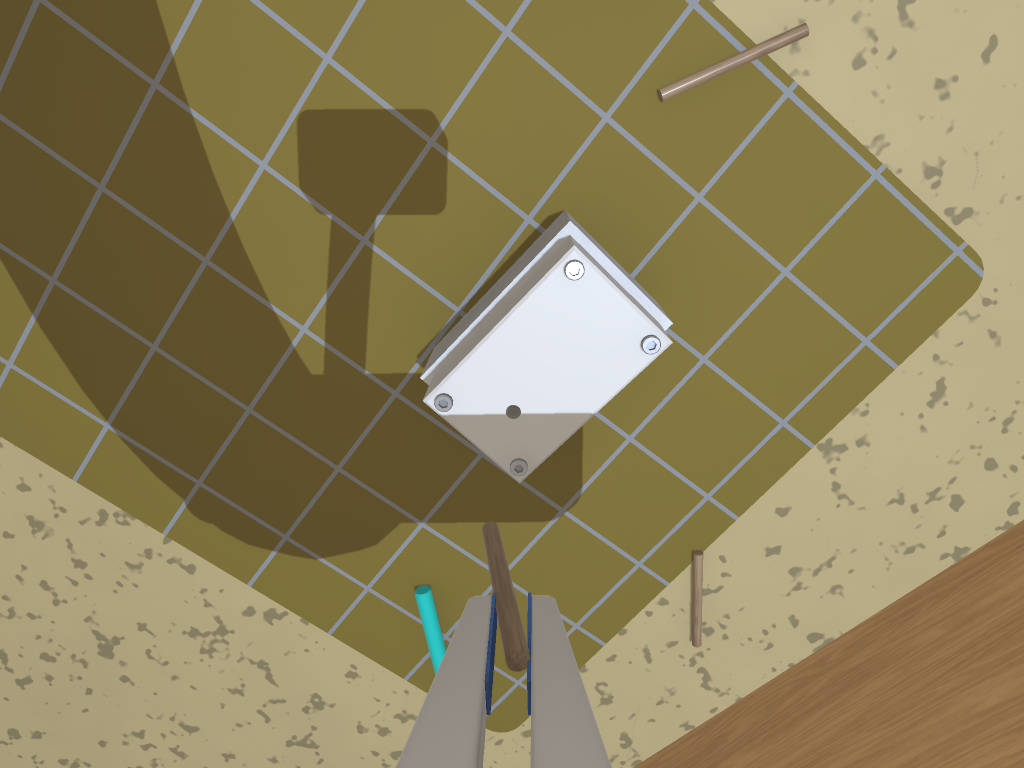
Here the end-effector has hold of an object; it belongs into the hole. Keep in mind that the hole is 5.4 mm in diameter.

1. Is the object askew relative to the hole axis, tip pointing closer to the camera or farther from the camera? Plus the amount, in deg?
Farther, 8 deg

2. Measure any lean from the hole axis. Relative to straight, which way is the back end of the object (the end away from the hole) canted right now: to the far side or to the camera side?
Camera side

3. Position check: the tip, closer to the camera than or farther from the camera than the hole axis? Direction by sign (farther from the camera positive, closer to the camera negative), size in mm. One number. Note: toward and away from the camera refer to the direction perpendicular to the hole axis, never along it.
10

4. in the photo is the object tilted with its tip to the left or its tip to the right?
left

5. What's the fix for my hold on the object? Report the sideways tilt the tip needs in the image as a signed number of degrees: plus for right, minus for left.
8°

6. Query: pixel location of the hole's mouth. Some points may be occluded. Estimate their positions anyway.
(513, 412)

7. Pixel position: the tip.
(490, 529)

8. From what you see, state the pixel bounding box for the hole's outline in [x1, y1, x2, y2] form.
[505, 404, 520, 418]

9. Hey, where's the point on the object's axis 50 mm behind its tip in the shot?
(513, 640)

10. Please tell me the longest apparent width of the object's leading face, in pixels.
17 px

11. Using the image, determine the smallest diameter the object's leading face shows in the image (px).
16 px

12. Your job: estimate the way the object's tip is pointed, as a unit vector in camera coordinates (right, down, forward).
[-0.12, -0.23, 0.97]

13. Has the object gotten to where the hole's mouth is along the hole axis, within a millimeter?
No

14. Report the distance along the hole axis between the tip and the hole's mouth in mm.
61 mm

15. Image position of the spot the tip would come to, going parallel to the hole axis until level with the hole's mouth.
(500, 435)

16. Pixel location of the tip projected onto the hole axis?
(507, 499)

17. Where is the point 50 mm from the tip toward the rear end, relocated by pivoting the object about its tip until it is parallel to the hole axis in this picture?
(475, 668)

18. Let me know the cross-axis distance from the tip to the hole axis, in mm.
10 mm
